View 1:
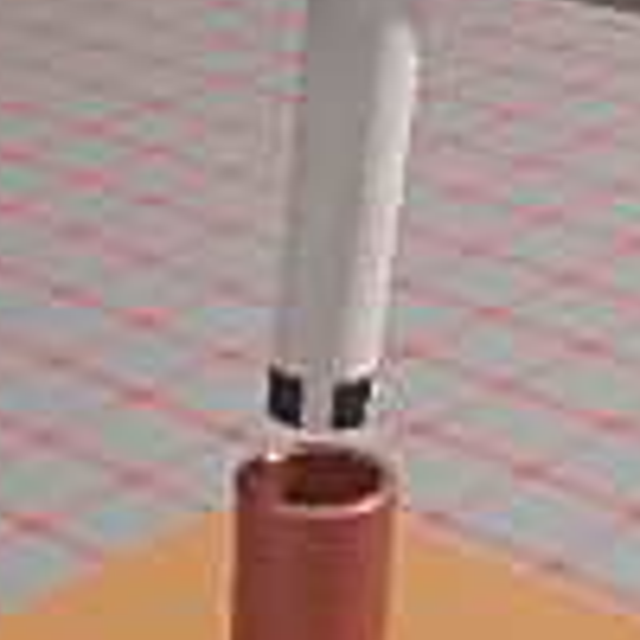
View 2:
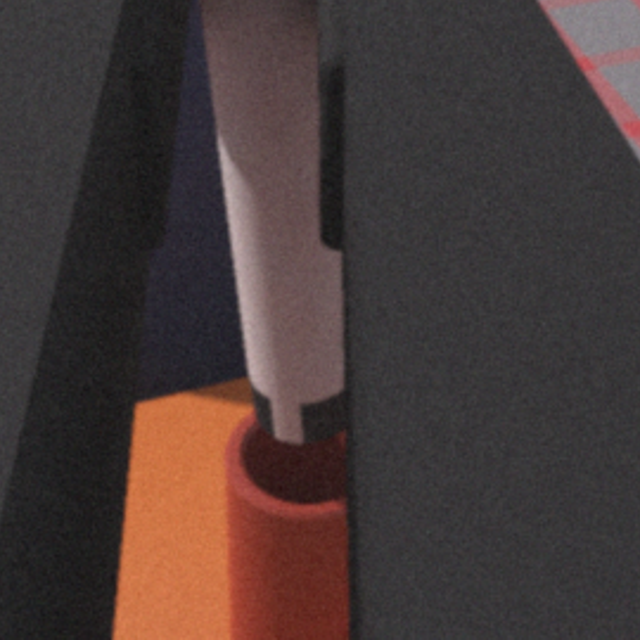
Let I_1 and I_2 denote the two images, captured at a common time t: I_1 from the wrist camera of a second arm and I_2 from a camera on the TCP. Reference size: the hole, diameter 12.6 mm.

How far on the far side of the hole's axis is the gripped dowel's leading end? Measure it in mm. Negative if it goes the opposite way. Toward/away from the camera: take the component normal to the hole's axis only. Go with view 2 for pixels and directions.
-0.3
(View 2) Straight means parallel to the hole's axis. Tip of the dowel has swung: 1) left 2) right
2
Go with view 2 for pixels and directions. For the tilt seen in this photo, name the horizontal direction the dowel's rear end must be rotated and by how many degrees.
Right, 5°
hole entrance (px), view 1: (315, 475)
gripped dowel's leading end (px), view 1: (317, 410)
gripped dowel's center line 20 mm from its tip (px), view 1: (342, 204)
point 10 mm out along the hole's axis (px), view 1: (319, 380)
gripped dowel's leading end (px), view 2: (307, 404)
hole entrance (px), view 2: (307, 452)
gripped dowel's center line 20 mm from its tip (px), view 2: (288, 242)
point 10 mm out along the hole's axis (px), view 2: (307, 376)
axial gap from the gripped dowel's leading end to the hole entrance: 6.8 mm
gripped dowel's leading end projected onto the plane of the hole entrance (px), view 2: (307, 454)
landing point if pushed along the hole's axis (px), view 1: (314, 474)
